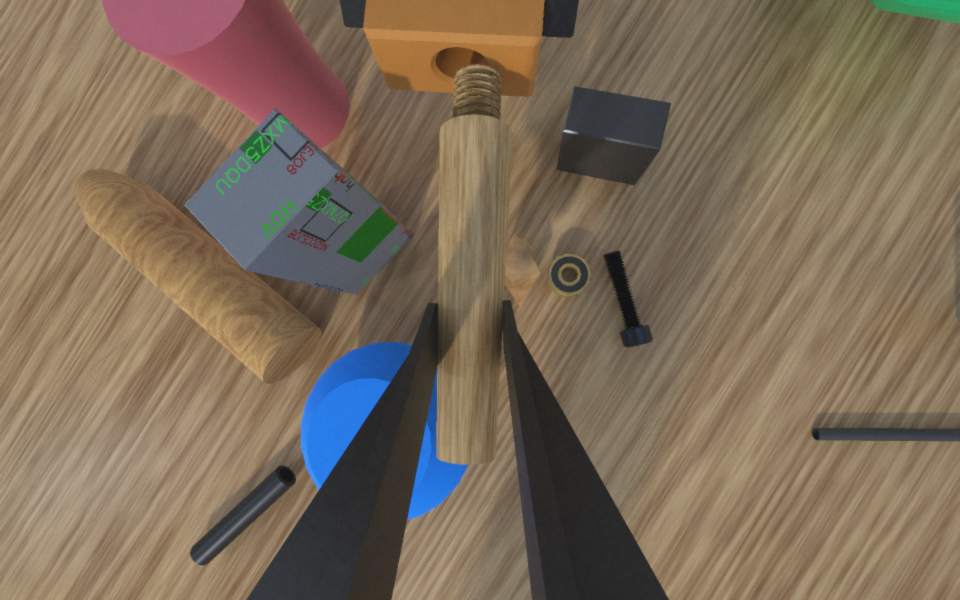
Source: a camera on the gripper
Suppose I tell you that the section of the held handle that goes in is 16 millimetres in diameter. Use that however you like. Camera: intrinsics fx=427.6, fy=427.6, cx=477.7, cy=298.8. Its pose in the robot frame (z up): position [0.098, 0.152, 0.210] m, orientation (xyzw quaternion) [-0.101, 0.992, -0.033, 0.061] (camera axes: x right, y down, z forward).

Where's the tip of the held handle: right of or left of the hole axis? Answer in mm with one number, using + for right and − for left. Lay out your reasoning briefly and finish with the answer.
Tip at [477, 78], hole at [461, 68]
Gap along the axis ≈ 3.8 mm
Pushed straight in, it lands at [478, 67]
Its miss has a component of 17.3 px right
Scale that way ≈ 3.02 px/mm
Offset = 17.3 / 3.02 = 5.7 mm
Final answer: 5.7

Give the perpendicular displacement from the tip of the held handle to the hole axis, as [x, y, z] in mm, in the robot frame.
[5.8, 0.8, -0.4]

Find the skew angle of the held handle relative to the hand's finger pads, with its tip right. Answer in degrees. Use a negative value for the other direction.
4

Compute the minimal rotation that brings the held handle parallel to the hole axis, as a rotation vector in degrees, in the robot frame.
[0, 0, -3]

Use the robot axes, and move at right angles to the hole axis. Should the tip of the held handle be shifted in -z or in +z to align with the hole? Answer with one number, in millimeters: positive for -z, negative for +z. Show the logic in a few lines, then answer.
Move right ≈ -5.7 mm, along [-0.97, -0.12, -0.19]
Move away from the camera ≈ 1.5 mm, along [0.18, 0.05, -0.98]
z: -5.7 × -0.19 + 1.5 × -0.98 = -0.4 mm
Final answer: 0.4

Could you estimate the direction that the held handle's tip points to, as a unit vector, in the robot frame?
[0.18, -0.98, -0.03]

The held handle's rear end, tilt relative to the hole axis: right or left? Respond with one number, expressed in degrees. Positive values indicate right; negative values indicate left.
3

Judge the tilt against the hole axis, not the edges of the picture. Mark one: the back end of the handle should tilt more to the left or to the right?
left

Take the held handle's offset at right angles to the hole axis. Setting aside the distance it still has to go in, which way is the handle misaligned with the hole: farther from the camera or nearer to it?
Nearer

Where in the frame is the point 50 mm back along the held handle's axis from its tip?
[473, 226]

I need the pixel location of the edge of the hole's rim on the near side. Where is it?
[462, 50]

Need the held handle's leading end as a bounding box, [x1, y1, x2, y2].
[455, 64, 499, 91]

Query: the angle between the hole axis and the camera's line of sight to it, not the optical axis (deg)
56°

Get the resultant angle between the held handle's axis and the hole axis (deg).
3°
